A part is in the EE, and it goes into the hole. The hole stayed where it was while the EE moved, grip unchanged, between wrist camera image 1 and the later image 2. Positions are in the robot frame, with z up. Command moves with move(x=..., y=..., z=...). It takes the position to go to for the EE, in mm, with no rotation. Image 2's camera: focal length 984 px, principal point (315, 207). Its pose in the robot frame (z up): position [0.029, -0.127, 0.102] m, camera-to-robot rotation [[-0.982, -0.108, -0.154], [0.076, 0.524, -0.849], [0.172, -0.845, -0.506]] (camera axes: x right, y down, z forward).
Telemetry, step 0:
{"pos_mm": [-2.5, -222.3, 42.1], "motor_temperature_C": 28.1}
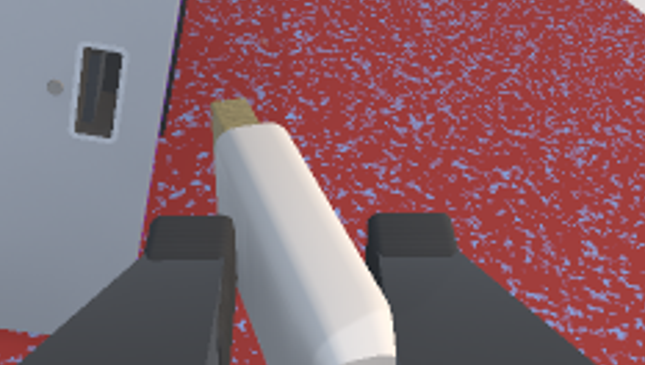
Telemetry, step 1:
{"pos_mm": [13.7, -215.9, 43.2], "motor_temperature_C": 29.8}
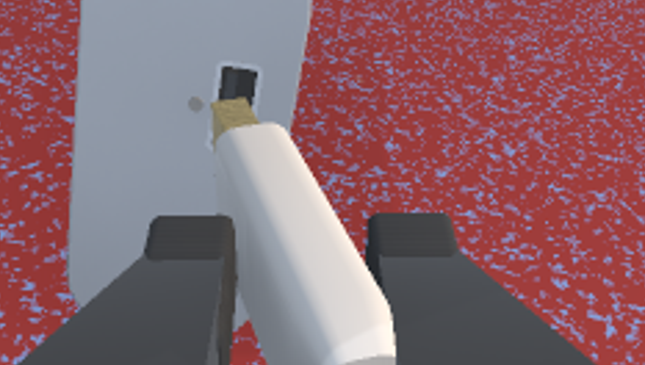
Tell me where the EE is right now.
[13.7, -215.9, 43.2]

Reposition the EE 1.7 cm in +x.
move(x=30.7, y=-215.9, z=43.2)

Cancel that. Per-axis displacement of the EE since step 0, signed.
[16.2, 6.4, 1.1]

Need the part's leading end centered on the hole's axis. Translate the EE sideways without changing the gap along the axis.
move(x=13.7, y=-215.9, z=43.2)
